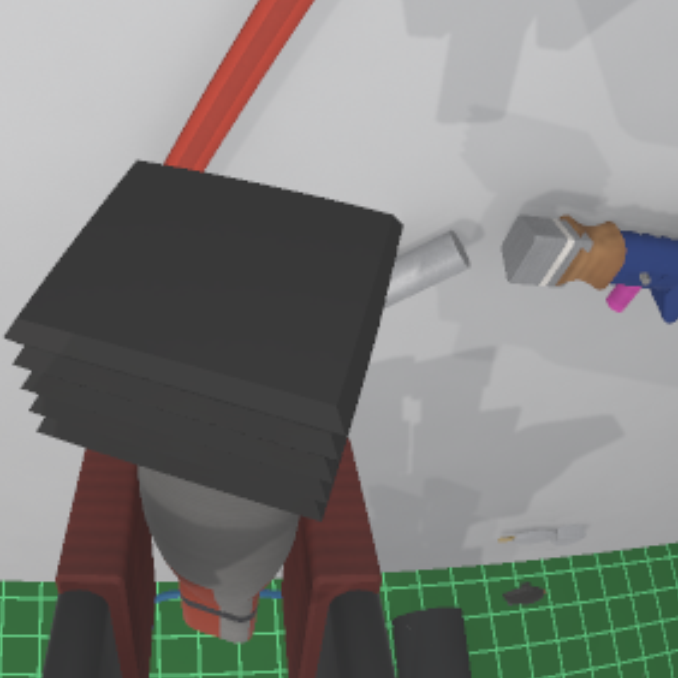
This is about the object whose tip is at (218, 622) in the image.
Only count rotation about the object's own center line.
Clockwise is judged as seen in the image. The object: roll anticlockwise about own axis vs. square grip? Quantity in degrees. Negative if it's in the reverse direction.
-20
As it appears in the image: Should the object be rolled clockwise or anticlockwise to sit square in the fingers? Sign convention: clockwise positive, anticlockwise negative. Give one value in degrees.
-20
